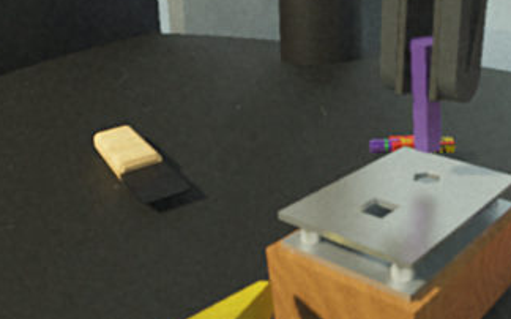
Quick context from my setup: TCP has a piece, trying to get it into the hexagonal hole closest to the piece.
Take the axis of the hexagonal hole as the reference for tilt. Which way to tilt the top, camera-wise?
Away from the camera.
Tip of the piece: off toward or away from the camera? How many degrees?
Away, 9°
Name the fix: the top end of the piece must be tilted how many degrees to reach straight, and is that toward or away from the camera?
9 degrees away from the camera
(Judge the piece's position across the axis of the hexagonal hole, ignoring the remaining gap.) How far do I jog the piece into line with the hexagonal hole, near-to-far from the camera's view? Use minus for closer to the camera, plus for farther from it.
-2.8 mm
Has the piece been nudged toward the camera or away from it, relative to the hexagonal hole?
Away from it
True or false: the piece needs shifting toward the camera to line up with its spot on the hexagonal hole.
True
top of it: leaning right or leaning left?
left
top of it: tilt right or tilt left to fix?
right
